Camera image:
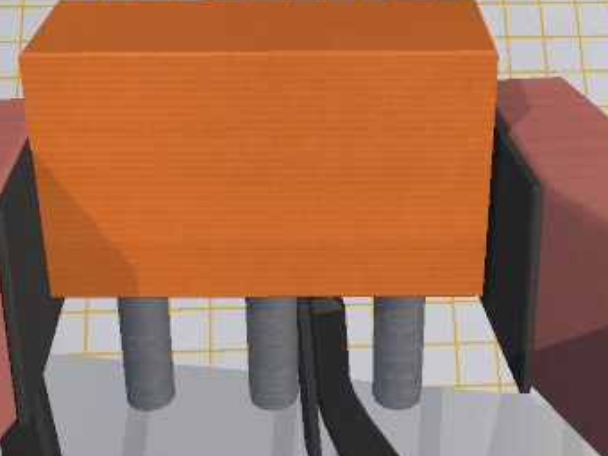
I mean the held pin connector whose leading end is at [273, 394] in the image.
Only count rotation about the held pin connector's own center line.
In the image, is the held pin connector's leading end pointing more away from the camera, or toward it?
away
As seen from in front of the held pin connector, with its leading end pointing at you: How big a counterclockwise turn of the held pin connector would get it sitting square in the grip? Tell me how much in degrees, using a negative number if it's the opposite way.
-5
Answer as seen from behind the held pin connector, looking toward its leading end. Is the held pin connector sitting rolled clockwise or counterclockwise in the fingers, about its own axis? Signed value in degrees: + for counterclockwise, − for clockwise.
-5
